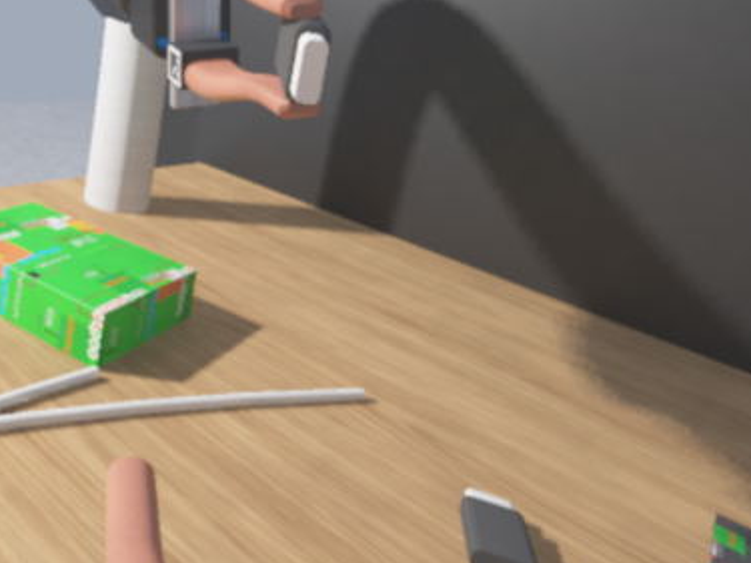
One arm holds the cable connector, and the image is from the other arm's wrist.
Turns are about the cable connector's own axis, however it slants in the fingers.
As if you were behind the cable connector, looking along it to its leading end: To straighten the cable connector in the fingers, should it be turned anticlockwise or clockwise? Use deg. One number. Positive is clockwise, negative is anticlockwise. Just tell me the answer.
9
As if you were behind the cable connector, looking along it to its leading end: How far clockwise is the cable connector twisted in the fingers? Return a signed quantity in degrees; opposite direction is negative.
-9
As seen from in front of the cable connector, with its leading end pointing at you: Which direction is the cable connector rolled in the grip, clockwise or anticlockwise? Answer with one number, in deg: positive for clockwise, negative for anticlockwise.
9
